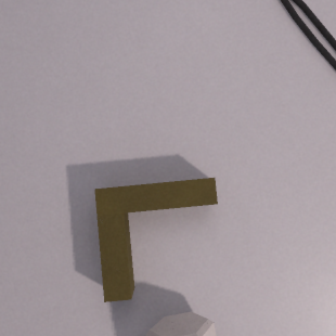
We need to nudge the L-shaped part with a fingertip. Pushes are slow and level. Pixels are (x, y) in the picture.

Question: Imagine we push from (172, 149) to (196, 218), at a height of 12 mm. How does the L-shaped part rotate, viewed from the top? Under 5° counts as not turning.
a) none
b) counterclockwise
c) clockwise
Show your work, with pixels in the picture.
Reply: In the picture, it goes mostly down.
The center of mass is at (140, 219).
The push's line passes right of the center of mass.
Pushing down, right of the center of mass, turns it clockwise.
Answer: c
